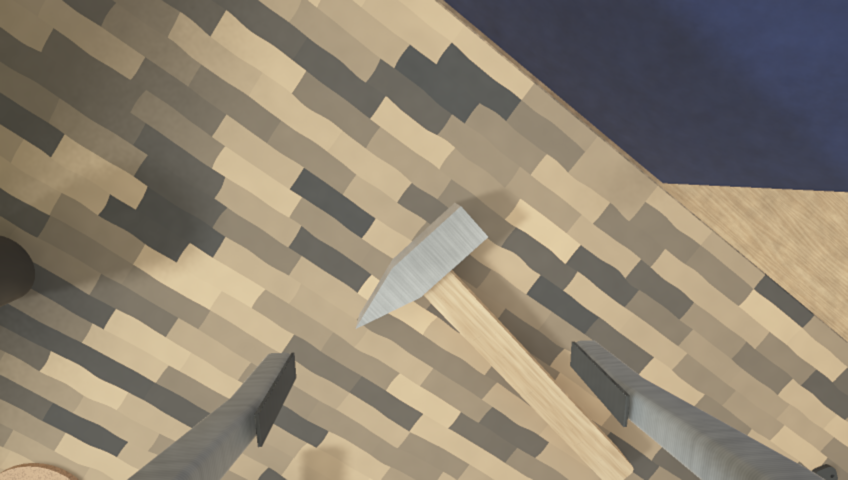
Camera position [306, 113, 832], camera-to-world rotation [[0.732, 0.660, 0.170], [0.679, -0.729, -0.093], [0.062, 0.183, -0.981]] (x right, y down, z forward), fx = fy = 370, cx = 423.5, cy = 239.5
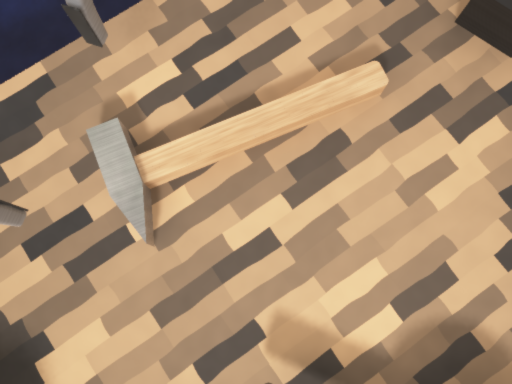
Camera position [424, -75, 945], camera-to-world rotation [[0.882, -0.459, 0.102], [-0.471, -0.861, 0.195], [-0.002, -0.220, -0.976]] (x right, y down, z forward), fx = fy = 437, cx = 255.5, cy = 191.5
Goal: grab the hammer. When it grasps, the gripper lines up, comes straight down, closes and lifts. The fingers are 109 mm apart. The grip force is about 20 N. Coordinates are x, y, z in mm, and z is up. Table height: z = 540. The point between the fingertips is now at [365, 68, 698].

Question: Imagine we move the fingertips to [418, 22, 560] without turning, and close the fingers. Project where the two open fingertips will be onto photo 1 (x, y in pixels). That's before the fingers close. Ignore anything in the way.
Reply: [360, 356] and [496, 350]

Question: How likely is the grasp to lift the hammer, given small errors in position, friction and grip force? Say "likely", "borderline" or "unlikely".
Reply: unlikely

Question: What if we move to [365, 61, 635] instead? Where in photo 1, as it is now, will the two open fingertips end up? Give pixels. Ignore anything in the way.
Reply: [319, 315] and [513, 309]
